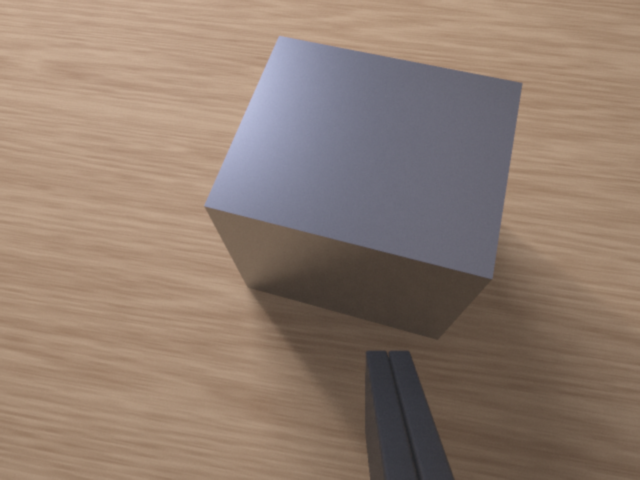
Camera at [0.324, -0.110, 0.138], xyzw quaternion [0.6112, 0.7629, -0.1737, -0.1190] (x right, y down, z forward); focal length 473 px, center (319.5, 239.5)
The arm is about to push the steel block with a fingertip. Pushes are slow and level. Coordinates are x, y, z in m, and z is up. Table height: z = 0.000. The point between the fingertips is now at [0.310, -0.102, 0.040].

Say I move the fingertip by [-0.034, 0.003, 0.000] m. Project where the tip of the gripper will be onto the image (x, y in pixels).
[425, 239]

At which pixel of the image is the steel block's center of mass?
[364, 200]

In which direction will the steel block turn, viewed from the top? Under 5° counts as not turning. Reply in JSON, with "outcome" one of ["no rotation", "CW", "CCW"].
{"outcome": "CCW"}

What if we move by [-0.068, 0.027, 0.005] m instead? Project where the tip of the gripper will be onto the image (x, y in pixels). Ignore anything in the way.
[551, 120]

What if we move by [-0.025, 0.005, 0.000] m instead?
[426, 278]

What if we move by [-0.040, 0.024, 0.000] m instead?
[524, 231]

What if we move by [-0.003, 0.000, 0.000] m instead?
[388, 375]

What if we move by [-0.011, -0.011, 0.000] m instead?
[344, 322]

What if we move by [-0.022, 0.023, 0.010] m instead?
[532, 294]
